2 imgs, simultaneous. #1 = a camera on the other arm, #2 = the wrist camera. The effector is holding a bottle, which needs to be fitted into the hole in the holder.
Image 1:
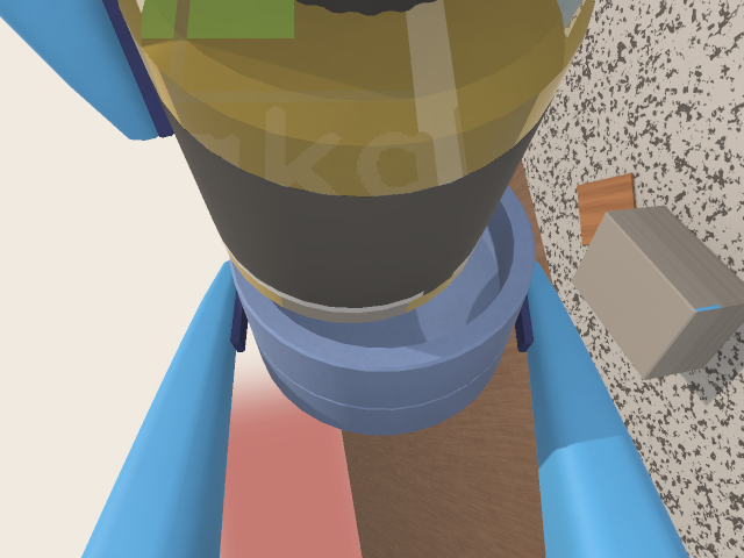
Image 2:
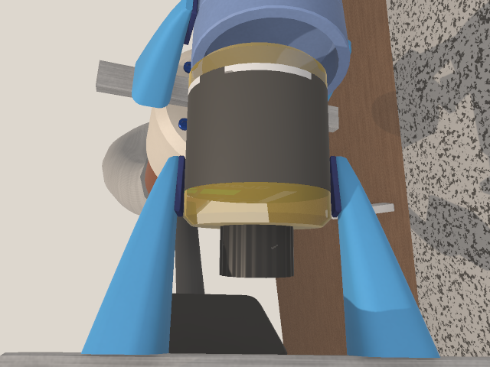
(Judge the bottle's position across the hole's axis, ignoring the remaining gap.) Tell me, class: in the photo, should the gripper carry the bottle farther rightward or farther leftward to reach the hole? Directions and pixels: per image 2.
It should carry it farther rightward.
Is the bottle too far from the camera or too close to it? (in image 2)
Too close to the camera, by 3.4 mm.
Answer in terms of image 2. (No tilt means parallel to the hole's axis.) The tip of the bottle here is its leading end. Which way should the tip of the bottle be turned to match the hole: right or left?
Left
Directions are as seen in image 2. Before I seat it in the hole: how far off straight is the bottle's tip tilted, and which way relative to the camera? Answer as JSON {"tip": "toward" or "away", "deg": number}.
{"tip": "toward", "deg": 13.2}
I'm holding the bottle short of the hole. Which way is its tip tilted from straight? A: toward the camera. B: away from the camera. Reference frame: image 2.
A
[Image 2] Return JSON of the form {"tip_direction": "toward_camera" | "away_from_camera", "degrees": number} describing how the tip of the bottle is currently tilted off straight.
{"tip_direction": "toward_camera", "degrees": 13.2}
